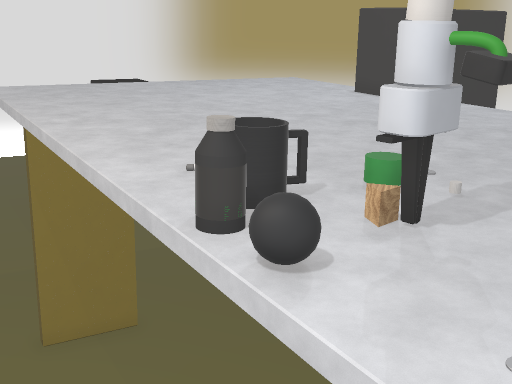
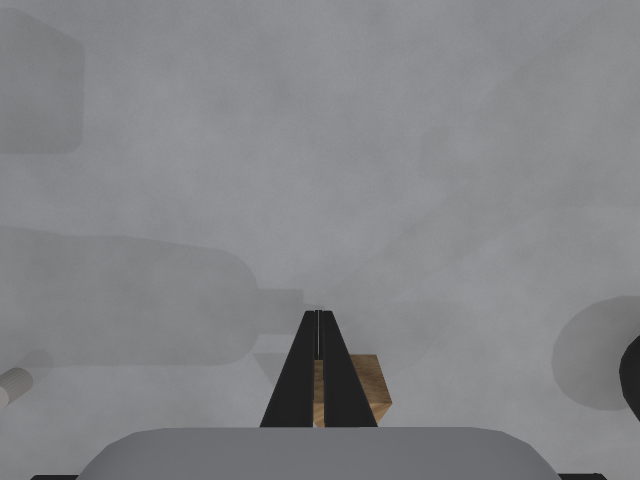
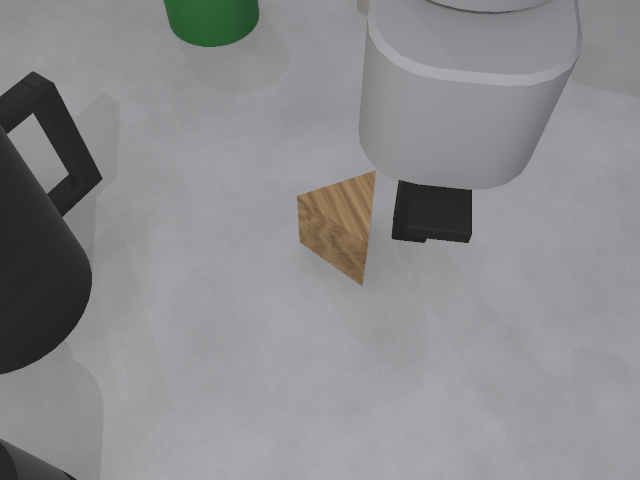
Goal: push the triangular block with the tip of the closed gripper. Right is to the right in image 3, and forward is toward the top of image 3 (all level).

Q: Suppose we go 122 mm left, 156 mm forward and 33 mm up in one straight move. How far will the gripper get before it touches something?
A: About 16 mm
